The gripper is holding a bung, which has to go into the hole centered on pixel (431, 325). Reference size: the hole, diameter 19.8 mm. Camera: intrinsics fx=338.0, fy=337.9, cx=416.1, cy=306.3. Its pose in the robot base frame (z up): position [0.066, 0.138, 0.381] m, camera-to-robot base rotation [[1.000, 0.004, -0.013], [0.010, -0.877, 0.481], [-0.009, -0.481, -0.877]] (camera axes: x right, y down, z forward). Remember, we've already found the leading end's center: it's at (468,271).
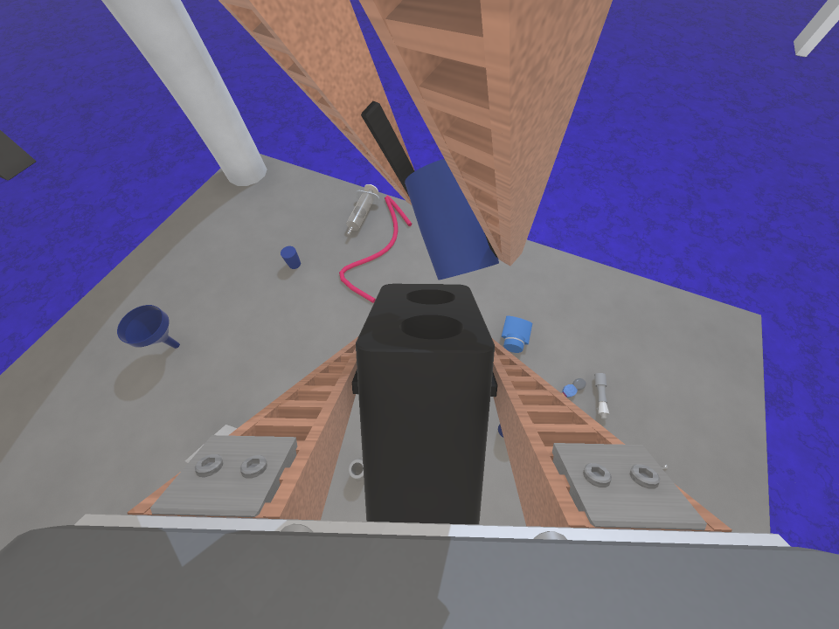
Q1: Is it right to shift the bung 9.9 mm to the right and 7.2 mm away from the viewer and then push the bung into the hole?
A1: No. That move goes the wrong way. Tilt the bung's rear end 17° to the right and 13° toward the viewer, pivoting on its leading end. Shift the bung 9.9 mm to the left and 7.2 mm away from the viewer. Then push it straight in.
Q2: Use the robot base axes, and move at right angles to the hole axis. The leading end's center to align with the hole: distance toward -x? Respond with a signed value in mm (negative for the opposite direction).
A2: +9.2
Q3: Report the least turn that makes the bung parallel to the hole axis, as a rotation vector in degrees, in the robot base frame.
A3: [14, 12, -11]
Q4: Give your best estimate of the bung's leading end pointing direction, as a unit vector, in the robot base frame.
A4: [0.27, -0.80, -0.54]
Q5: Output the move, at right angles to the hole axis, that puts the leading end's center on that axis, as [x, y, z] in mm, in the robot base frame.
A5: [-9.2, 6.0, -5.4]
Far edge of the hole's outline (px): (433,314)
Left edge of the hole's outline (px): (400,324)
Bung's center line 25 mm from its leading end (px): (443,179)
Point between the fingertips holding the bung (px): (458,225)
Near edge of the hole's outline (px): (429,339)
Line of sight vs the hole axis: 68°
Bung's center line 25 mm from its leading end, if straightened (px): (473,171)
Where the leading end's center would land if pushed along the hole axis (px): (464,336)
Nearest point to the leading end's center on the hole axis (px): (432,265)
